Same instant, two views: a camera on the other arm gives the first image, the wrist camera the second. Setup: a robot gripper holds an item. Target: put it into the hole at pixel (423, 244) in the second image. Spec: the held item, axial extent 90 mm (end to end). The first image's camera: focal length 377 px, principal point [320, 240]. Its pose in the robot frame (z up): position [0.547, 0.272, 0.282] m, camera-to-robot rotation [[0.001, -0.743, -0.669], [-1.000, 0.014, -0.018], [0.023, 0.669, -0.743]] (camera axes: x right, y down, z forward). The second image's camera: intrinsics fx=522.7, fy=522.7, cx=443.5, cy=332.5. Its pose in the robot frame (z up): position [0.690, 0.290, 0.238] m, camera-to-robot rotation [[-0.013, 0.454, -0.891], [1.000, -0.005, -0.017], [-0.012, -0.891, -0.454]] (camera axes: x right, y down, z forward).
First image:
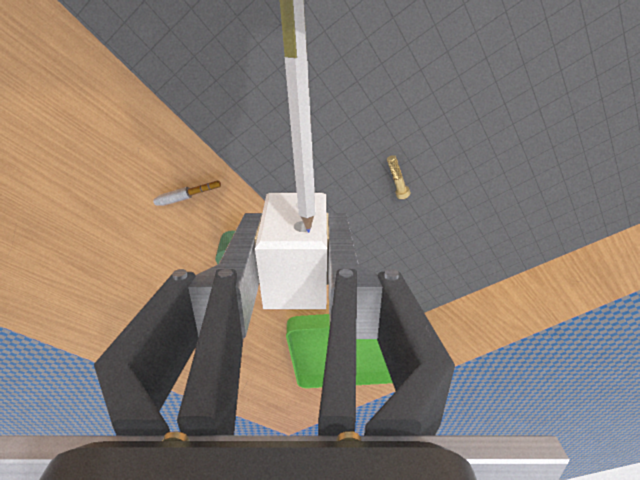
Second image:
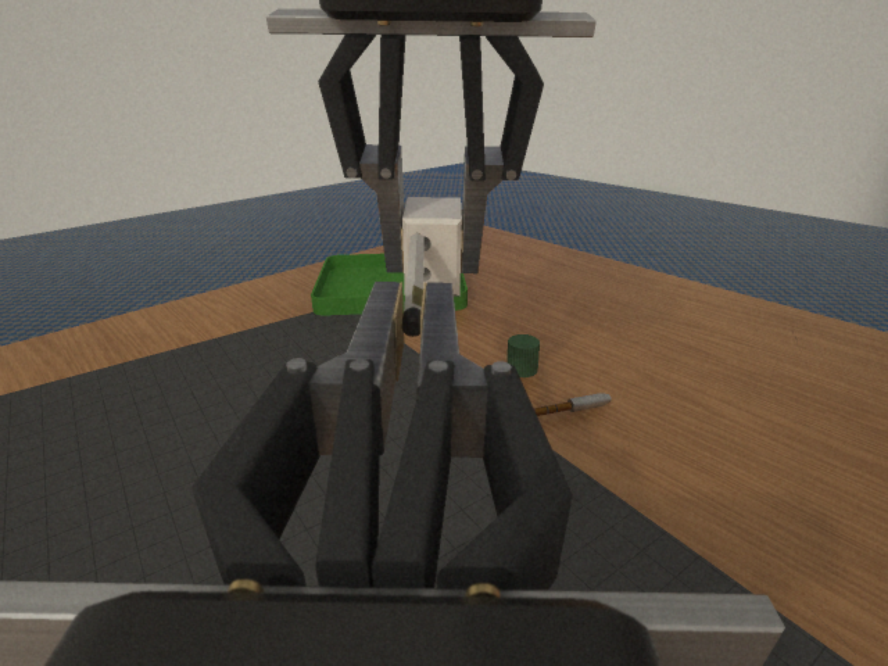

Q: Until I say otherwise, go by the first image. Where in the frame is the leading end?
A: [308, 232]
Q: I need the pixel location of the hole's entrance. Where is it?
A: [302, 226]
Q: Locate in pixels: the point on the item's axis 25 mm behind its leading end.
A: [304, 176]
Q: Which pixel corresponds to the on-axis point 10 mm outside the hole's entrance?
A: [302, 206]
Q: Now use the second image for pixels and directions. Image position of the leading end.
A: [417, 232]
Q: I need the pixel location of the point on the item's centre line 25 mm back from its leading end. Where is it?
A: [416, 253]
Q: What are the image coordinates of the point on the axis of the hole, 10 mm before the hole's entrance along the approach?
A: [422, 251]
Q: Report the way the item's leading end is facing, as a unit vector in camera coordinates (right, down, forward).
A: [-0.03, -0.51, 0.86]
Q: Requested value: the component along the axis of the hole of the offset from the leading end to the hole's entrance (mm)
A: 1.4
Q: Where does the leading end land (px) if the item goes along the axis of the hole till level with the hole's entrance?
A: [417, 231]
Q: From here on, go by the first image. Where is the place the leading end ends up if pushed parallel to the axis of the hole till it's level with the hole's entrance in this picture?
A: [308, 235]
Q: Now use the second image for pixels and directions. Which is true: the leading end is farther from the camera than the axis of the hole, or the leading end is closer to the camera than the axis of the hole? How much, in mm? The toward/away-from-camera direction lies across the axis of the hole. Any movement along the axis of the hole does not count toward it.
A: 5.6 mm closer
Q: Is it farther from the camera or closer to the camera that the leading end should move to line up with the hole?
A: Farther
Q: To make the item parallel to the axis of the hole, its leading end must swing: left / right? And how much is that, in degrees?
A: 2 deg right
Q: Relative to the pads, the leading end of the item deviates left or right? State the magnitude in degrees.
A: 2 deg left
